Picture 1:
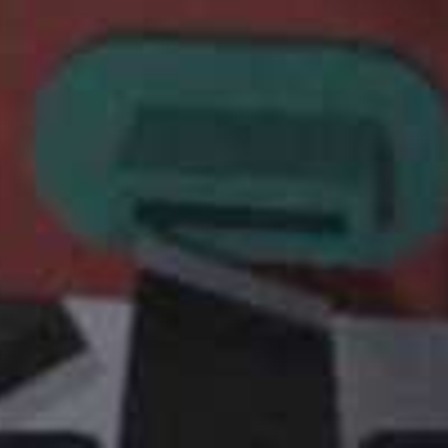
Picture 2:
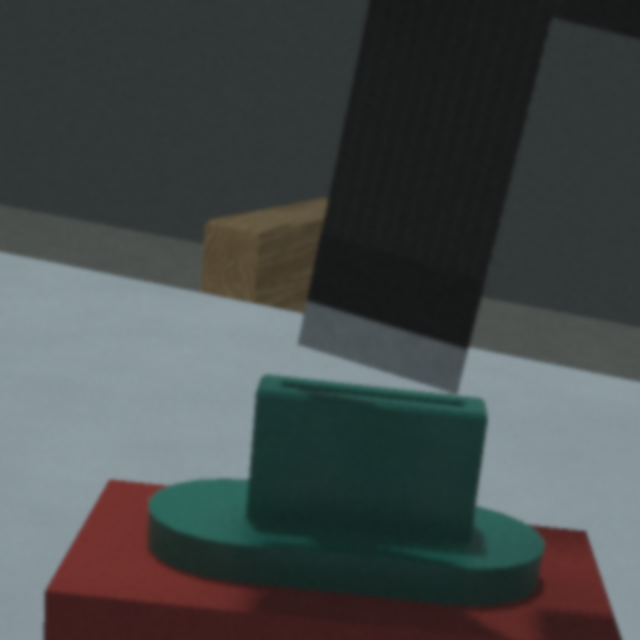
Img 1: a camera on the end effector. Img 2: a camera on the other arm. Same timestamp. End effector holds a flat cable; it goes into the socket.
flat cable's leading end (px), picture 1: (235, 273)
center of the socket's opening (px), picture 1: (239, 220)
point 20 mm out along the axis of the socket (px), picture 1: (204, 377)
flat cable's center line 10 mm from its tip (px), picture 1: (234, 352)
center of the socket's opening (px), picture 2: (373, 393)
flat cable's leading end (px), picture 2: (376, 368)
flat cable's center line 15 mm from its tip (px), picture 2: (415, 198)
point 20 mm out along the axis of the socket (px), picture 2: (398, 165)
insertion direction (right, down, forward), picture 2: [-0.11, 0.92, 0.38]
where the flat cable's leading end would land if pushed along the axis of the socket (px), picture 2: (373, 400)
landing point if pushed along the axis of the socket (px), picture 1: (239, 252)

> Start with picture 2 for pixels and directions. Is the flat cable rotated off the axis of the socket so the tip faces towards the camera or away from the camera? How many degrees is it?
0°

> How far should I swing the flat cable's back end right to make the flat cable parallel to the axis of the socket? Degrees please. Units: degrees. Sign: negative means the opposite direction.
-6

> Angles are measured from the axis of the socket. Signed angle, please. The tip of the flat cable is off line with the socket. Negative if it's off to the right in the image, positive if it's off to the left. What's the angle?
6°

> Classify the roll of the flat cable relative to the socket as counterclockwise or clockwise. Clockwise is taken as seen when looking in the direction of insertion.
clockwise

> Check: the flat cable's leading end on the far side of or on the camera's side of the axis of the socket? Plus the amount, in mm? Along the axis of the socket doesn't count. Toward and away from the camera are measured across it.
2.5 mm to the camera's side

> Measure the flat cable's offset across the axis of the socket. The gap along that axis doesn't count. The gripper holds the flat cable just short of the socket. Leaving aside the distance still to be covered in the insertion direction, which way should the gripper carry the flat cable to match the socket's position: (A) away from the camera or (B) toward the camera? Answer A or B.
A

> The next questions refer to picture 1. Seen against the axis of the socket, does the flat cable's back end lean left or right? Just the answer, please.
right

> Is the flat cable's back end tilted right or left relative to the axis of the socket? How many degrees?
6° right
